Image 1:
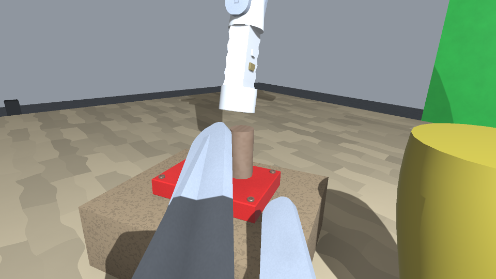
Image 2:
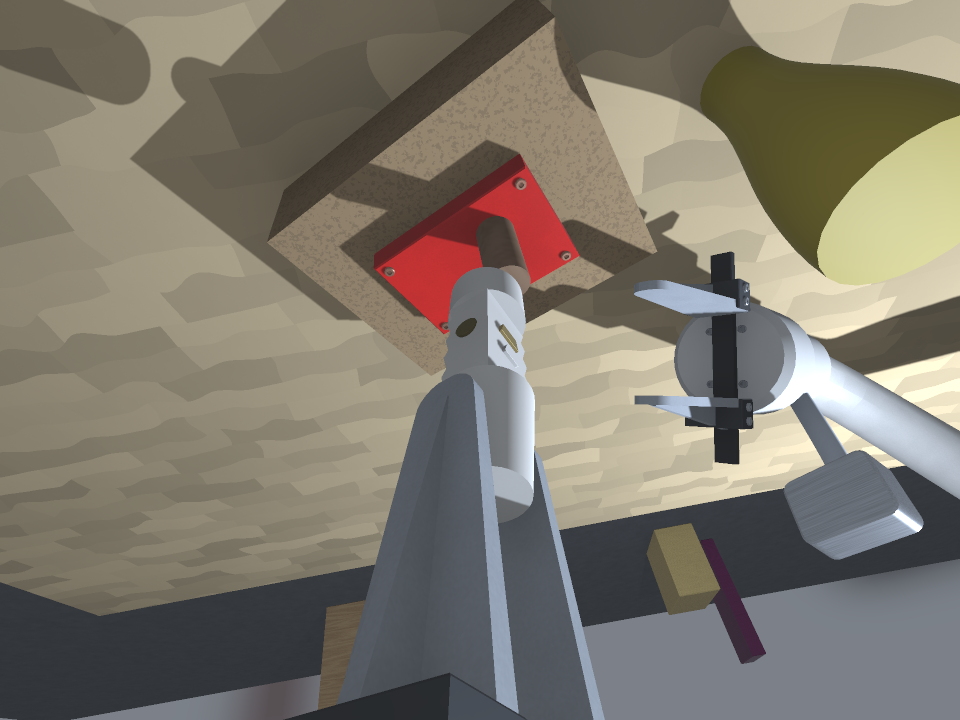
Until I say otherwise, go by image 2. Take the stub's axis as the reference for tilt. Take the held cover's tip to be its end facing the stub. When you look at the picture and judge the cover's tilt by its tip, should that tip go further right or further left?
The tip should go further left.
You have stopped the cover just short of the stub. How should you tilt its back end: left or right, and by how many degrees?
Right, 5°
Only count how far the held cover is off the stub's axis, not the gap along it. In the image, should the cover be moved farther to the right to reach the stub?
Yes
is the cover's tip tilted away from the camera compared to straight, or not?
yes
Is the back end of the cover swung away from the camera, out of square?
No
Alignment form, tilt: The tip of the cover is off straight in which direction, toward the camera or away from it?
The tip is off straight by 13° away from the camera.
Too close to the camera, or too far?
Too close.
